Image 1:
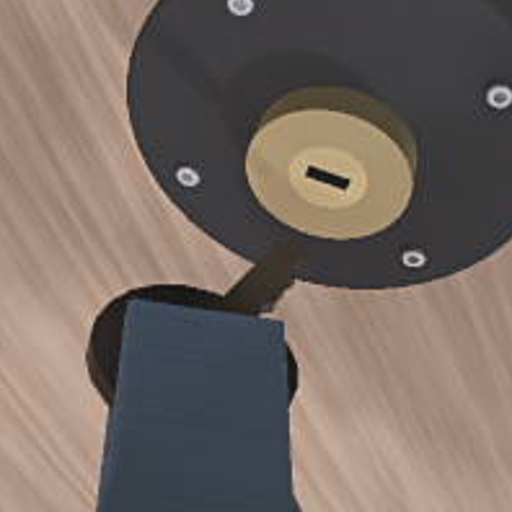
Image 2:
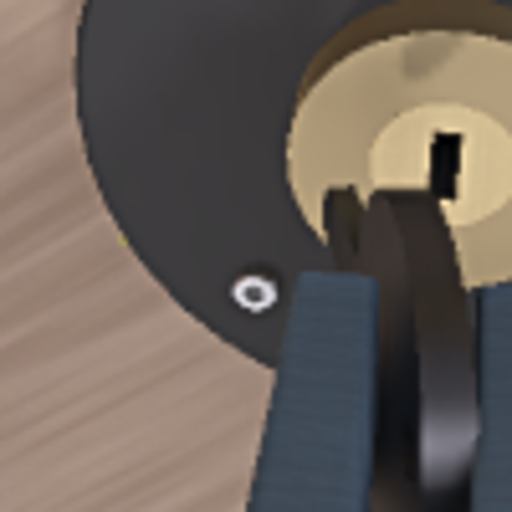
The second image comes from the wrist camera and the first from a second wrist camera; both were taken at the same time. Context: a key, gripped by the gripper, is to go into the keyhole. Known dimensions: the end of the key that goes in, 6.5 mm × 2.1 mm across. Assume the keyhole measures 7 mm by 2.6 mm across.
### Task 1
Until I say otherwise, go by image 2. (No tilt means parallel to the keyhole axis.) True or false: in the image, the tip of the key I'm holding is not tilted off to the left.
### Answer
False
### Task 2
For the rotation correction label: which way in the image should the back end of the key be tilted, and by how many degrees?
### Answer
Left, 11.1°
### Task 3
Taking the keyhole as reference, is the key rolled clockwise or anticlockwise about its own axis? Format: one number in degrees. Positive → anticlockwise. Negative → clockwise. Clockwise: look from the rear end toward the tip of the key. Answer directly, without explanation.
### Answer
1.7
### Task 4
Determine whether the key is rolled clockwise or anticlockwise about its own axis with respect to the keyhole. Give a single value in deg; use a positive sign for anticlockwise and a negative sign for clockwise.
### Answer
1.7
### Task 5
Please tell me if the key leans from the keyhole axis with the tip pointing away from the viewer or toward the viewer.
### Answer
Away
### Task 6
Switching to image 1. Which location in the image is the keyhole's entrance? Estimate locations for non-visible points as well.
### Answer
[327, 177]
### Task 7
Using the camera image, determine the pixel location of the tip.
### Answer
[301, 248]
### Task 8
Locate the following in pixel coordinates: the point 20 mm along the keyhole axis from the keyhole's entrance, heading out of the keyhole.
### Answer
[299, 266]
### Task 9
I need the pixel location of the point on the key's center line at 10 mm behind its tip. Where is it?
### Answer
[274, 277]
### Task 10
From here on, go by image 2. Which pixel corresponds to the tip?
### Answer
[335, 211]
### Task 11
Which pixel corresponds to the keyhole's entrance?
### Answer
[444, 166]
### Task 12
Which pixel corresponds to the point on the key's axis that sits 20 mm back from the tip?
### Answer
[374, 306]
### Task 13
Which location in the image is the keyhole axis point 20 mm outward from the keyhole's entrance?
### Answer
[438, 307]
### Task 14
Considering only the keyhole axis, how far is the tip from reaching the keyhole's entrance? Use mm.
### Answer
8 mm
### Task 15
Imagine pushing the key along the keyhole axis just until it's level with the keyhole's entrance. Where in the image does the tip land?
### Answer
[342, 157]
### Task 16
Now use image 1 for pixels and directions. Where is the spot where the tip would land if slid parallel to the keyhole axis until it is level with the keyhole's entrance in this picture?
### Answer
[312, 213]
